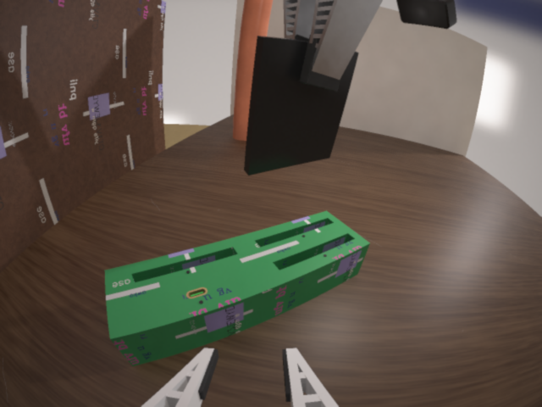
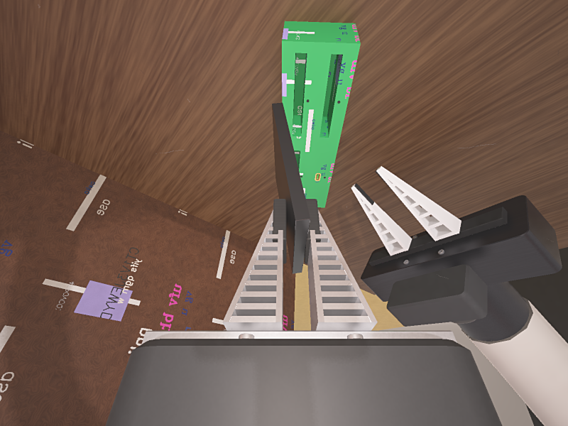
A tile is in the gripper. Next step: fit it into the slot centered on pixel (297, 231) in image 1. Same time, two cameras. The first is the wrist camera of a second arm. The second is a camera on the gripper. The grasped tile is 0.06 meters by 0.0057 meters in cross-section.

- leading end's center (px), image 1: (290, 163)
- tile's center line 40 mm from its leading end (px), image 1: (303, 100)
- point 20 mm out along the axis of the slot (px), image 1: (302, 205)
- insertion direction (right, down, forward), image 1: [-0.08, 0.87, 0.49]
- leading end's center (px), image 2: (278, 146)
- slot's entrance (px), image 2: (298, 100)
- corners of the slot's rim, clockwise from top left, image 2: (295, 52), (307, 53), (301, 136), (292, 136)
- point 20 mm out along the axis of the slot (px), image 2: (298, 117)
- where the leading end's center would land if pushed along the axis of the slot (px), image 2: (282, 105)
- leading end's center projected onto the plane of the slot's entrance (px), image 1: (283, 223)
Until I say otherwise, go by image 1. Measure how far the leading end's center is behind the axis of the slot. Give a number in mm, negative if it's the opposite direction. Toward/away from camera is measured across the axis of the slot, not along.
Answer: +6.1
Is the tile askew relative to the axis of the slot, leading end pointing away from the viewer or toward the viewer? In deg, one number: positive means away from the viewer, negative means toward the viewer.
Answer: +11
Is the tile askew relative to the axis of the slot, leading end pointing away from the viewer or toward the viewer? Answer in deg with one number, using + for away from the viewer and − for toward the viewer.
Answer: +11
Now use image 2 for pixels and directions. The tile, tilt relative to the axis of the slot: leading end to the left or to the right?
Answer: left
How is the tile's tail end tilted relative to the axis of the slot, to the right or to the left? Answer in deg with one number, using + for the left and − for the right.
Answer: -12
